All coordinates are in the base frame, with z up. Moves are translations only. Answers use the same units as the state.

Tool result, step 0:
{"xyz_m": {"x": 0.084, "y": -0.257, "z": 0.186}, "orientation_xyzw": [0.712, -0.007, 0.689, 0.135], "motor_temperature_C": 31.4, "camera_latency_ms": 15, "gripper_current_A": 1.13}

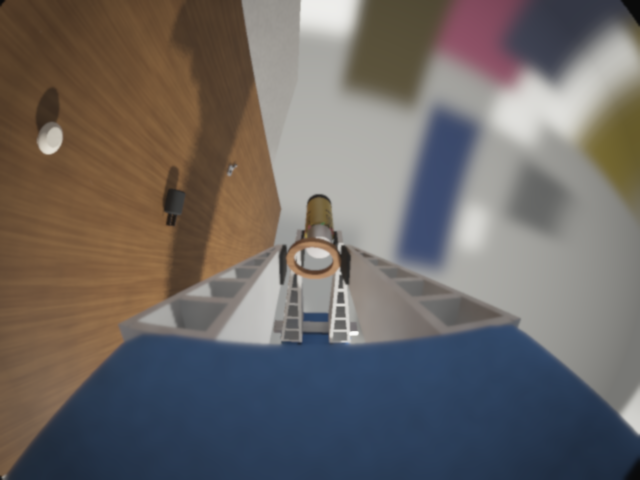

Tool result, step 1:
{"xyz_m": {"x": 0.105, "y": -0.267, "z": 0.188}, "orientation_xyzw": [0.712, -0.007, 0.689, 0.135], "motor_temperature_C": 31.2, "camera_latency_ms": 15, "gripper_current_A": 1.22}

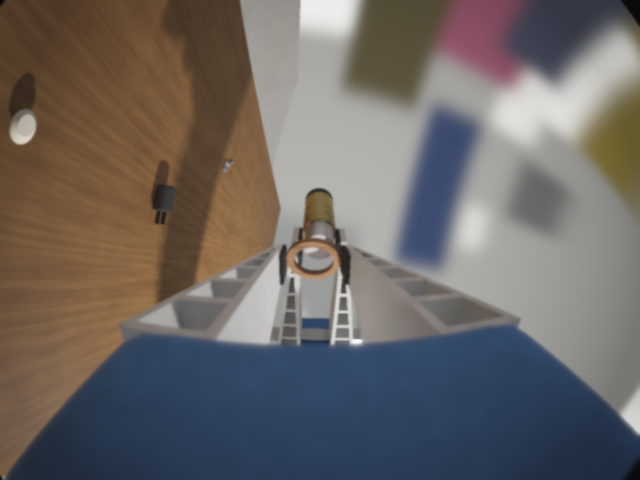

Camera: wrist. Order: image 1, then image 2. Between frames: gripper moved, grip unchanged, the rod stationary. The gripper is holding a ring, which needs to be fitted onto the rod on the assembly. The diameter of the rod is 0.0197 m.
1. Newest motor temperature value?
31.2 C
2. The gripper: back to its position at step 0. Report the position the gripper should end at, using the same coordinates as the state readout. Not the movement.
{"x": 0.084, "y": -0.257, "z": 0.186}
